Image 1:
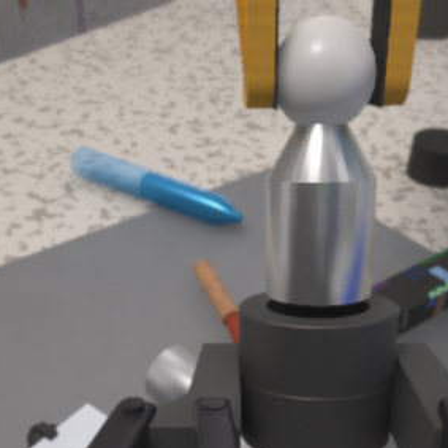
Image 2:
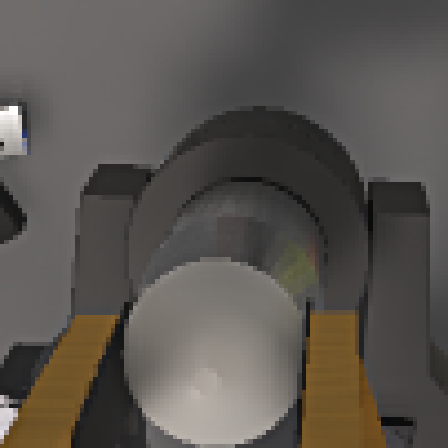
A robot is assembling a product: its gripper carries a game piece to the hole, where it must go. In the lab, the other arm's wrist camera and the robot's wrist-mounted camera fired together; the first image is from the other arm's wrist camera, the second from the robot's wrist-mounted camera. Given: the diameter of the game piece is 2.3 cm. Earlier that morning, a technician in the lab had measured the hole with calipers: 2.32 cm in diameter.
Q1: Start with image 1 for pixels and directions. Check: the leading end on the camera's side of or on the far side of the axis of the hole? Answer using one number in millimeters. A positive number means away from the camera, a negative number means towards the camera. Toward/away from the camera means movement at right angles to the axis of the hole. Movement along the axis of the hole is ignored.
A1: 0.0

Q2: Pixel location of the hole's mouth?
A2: [317, 304]

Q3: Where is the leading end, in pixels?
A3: [318, 294]

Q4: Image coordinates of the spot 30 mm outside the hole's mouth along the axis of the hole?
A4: [321, 162]

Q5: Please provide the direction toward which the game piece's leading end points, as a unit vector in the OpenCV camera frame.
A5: [0.02, 0.93, 0.36]

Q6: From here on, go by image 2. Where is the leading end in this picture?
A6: [245, 260]

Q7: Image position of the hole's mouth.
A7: [246, 256]

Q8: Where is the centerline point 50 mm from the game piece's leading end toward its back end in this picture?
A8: [210, 369]

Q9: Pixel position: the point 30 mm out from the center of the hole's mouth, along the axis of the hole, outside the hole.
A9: [229, 313]

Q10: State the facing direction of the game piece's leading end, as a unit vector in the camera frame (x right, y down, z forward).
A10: [-0.06, -0.18, 0.98]

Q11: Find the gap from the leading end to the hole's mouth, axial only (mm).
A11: 2.2 mm

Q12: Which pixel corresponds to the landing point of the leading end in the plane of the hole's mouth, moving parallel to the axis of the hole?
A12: [246, 257]

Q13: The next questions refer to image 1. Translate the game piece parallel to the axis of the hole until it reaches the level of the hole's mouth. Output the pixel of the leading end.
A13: [317, 304]
